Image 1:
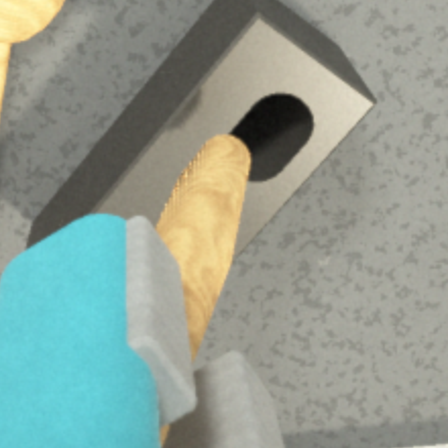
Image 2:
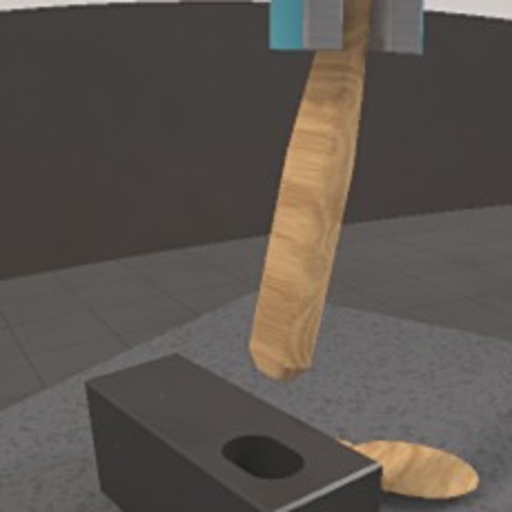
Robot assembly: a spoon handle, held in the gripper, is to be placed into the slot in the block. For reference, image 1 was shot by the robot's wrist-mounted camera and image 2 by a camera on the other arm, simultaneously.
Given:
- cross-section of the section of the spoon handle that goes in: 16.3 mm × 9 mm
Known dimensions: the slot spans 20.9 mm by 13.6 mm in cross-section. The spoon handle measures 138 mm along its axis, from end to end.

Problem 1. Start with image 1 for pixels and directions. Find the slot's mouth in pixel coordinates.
(267, 138)
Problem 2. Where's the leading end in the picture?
(214, 169)
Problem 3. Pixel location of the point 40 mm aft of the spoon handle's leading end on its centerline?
(188, 247)
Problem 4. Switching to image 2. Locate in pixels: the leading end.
(275, 373)
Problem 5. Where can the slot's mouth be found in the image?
(262, 456)
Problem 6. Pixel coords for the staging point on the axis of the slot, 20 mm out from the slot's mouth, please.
(259, 372)
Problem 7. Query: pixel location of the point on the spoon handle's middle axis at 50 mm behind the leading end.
(321, 150)
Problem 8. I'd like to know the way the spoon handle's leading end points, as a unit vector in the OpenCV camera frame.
[-0.19, 0.94, 0.29]
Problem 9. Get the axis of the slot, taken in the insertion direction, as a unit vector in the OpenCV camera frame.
[0.02, 0.91, 0.41]
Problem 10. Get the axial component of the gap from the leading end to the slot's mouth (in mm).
14.6 mm
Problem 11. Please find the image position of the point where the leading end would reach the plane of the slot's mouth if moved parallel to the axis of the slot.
(276, 431)
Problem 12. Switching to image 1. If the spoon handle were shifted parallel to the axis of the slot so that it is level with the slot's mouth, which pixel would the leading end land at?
(208, 136)
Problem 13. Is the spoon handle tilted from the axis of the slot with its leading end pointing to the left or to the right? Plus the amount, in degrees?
Right, 7.0°
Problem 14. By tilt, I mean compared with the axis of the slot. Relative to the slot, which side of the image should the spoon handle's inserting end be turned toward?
Left
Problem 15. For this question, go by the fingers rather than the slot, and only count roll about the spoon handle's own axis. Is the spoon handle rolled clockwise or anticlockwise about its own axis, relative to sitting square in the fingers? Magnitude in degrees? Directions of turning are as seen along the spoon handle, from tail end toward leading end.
Anticlockwise, 22.2°
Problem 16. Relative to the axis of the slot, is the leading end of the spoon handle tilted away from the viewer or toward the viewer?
Away
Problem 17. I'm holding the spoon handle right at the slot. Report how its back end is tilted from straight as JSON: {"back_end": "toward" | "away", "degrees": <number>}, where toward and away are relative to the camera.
{"back_end": "toward", "degrees": 12.4}
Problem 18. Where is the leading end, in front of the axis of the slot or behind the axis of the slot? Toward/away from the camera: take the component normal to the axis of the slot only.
In front
